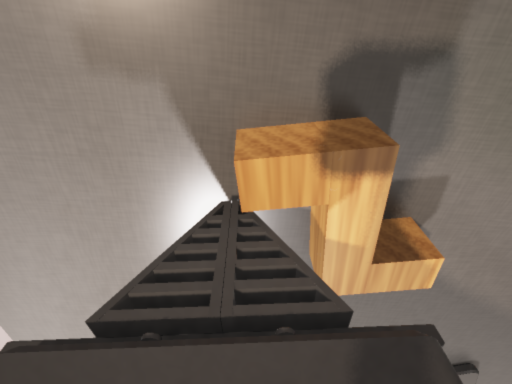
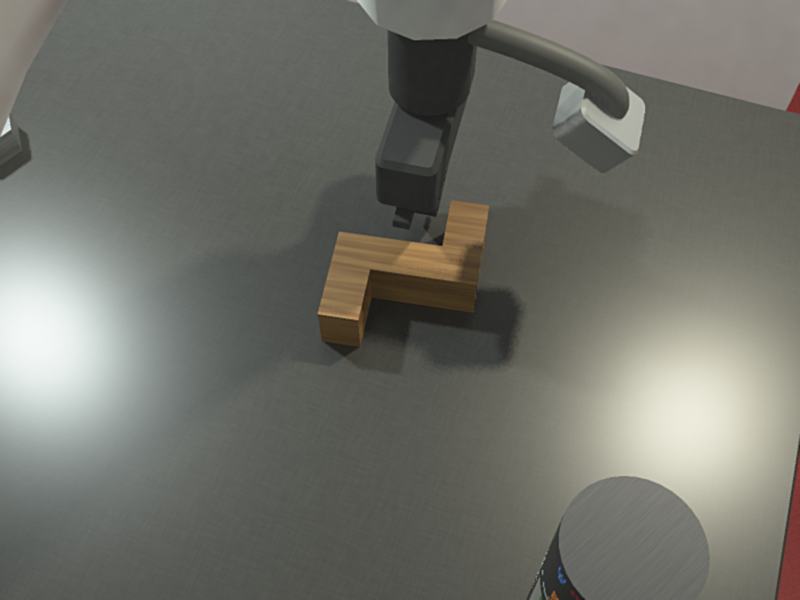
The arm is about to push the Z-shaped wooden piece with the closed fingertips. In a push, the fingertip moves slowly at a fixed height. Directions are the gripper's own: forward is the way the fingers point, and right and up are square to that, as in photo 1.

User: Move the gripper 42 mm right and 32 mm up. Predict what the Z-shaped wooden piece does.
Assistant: It slides, and turns clockwise by about 30° (seen from above).
